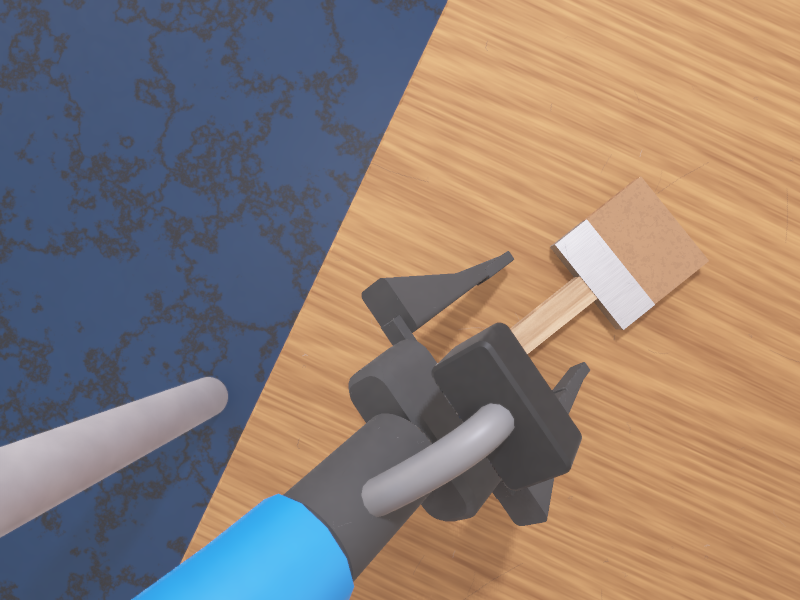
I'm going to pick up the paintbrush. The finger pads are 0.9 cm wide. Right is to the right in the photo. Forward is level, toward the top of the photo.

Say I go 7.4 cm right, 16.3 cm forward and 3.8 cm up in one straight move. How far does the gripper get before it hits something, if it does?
All the way
